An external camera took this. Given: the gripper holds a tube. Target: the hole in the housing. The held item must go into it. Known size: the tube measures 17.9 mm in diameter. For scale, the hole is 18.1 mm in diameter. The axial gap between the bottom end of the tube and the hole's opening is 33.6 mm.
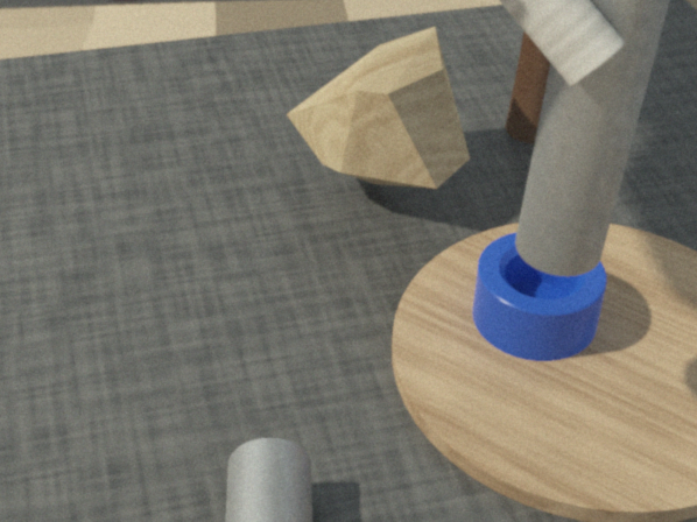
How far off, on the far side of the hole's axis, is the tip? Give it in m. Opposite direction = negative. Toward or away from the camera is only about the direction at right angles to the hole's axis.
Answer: -0.032
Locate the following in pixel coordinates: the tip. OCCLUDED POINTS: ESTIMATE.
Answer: [558, 247]
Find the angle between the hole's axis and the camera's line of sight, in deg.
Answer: 50
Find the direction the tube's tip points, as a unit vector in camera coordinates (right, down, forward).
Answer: [-0.07, 0.76, 0.65]
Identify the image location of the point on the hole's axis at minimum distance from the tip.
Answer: [561, 159]
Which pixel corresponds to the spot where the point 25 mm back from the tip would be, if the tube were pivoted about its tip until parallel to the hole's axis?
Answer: [576, 148]
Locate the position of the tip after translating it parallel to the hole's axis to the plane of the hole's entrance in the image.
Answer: [538, 361]
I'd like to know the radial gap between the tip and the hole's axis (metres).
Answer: 0.032
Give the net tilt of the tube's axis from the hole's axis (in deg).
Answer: 2
